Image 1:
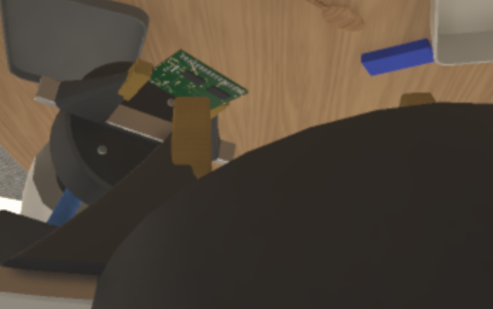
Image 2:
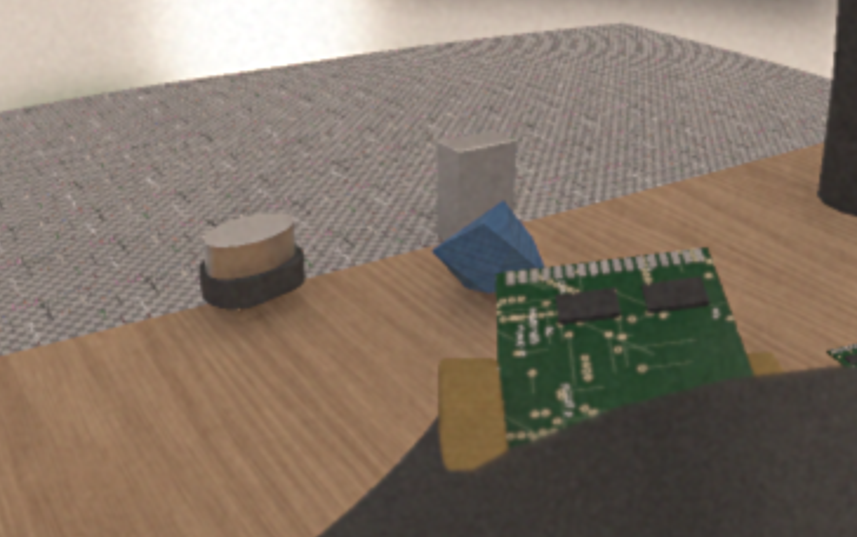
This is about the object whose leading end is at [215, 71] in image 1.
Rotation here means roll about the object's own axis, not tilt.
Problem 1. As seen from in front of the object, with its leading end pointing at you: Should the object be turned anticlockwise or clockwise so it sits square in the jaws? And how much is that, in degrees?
10 degrees anticlockwise
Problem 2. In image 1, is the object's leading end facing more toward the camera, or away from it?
Toward
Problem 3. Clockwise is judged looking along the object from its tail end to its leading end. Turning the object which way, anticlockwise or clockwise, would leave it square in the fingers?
Clockwise
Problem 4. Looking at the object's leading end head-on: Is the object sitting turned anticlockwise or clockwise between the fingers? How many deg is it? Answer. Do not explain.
10 degrees clockwise
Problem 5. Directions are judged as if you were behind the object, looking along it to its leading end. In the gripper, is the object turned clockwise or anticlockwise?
Anticlockwise
